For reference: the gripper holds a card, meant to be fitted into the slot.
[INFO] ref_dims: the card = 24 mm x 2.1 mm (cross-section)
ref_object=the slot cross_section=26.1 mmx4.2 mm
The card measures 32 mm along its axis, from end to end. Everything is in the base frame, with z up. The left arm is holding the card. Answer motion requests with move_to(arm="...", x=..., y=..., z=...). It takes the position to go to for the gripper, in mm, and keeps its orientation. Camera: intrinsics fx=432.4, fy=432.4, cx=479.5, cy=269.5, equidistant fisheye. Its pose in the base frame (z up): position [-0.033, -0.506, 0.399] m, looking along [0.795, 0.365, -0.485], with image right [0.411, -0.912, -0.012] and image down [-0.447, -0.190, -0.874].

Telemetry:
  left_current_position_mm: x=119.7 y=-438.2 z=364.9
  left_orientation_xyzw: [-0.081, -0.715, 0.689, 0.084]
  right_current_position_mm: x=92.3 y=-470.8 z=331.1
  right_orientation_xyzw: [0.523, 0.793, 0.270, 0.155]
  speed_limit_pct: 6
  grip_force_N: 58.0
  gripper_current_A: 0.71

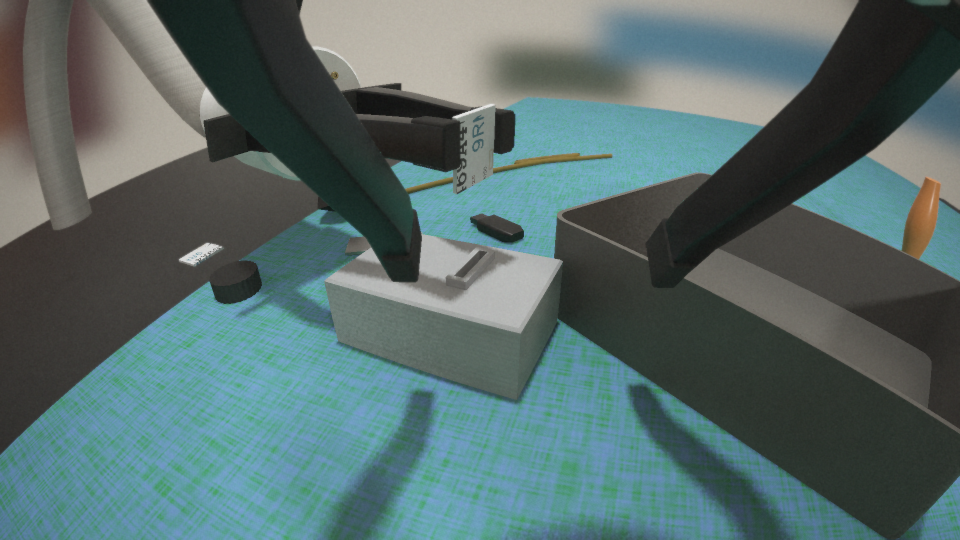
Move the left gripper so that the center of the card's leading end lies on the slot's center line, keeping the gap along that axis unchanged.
move_to(arm="left", x=115.7, y=-438.3, z=364.9)
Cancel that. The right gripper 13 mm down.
move_to(arm="right", x=92.3, y=-470.8, z=318.1)
